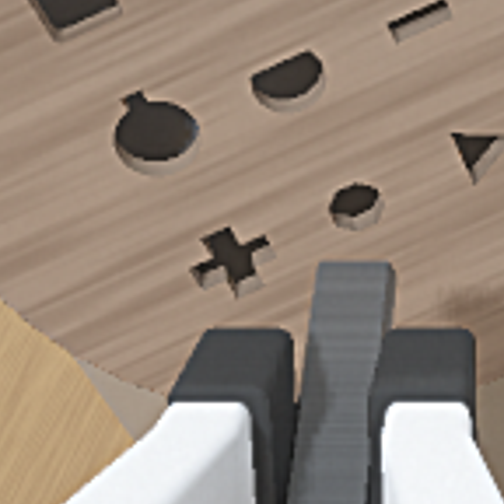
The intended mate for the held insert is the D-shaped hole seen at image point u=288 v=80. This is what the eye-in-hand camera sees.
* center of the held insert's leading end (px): (356, 278)
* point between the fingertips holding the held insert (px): (341, 415)
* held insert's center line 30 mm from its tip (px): (336, 451)
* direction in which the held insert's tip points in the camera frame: [0.00, -0.70, 0.71]
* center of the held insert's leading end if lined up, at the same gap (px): (324, 216)
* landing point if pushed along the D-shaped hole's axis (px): (318, 138)
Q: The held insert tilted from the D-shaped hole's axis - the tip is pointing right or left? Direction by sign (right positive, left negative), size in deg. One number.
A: 15
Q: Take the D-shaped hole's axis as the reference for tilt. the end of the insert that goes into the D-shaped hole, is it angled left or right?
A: right
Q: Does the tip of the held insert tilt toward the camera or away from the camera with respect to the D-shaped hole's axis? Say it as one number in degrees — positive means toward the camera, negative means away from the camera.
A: 6
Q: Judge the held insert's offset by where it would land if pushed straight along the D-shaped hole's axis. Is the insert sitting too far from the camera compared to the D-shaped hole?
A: Yes
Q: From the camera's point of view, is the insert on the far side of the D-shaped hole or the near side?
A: The far side
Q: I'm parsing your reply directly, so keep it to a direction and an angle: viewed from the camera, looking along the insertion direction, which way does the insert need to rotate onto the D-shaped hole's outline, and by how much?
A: counterclockwise 19°
